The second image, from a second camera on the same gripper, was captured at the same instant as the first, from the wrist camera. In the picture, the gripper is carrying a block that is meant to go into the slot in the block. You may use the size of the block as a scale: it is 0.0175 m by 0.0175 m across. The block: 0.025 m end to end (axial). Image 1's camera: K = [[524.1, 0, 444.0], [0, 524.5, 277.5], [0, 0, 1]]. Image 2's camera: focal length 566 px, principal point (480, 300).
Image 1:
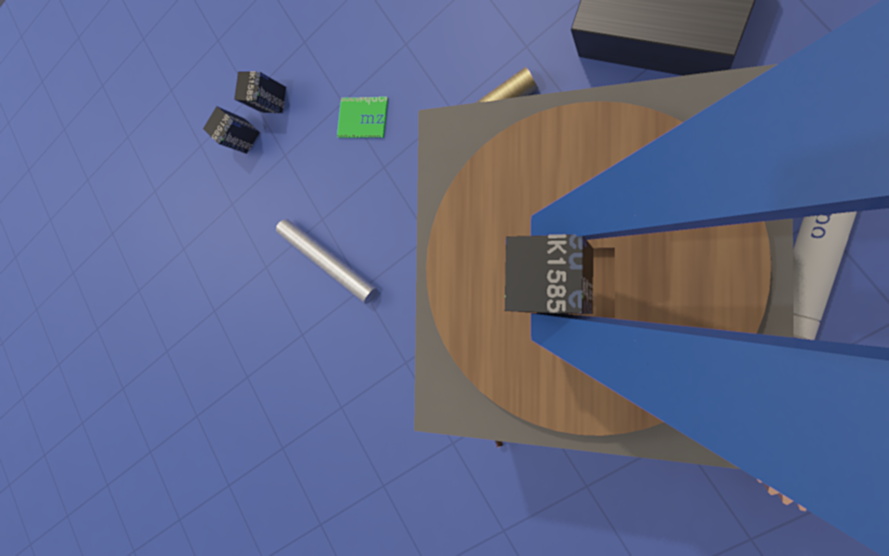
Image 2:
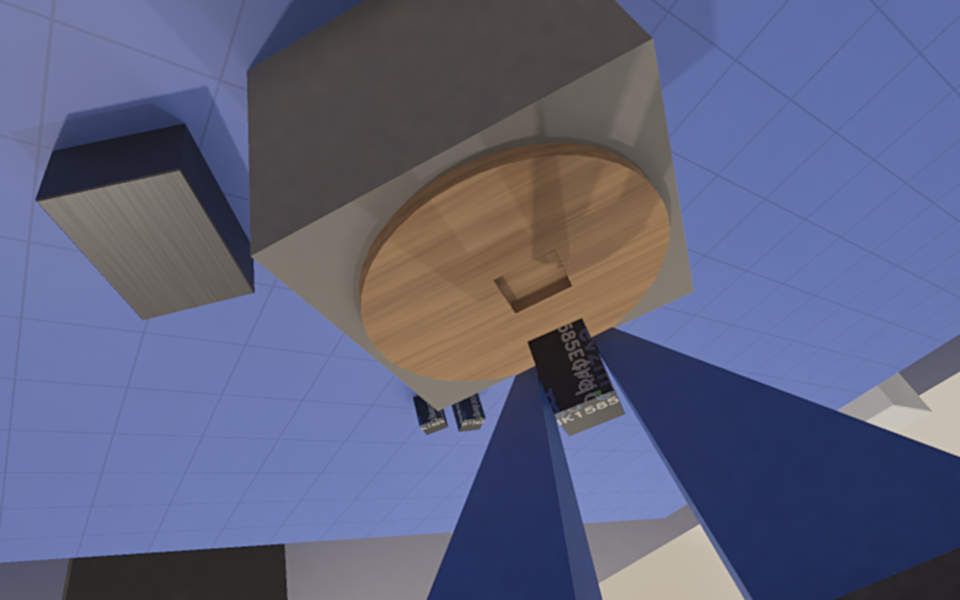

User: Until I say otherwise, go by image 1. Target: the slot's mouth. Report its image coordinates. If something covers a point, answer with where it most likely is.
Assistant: (578, 282)

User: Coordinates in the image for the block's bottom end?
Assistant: (559, 281)

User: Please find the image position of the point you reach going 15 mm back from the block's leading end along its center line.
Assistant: (550, 276)

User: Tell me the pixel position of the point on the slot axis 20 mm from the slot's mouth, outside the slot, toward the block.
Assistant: (569, 280)

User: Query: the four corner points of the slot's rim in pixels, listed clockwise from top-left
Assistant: (544, 248), (615, 247), (614, 318), (543, 316)

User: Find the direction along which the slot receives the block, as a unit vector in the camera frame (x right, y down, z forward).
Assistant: [0.37, 0.03, 0.93]

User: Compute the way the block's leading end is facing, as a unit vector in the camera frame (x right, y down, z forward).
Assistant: [0.36, 0.07, 0.93]

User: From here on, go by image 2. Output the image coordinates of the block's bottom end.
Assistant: (562, 343)

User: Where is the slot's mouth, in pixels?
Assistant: (534, 283)

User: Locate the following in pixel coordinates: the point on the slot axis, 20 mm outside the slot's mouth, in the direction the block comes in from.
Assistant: (555, 330)

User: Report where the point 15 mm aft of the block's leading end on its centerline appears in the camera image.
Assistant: (578, 385)

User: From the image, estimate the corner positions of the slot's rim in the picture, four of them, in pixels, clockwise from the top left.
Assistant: (492, 280), (555, 249), (572, 286), (515, 313)

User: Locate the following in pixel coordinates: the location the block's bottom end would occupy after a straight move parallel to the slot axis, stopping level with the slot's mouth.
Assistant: (536, 286)

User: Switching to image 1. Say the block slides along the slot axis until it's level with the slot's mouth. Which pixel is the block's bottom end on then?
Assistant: (572, 283)

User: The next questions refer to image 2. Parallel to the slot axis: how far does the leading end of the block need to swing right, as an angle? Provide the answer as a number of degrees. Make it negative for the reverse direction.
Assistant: -2.4

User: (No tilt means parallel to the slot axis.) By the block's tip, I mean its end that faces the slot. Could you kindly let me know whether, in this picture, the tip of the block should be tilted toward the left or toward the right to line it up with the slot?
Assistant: The tip should be tilted toward the left.

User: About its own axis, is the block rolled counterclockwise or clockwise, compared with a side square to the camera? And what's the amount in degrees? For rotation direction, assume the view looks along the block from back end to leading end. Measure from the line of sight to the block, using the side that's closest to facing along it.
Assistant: 4.6° counterclockwise

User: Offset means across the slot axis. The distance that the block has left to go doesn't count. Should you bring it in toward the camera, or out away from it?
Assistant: In toward the camera
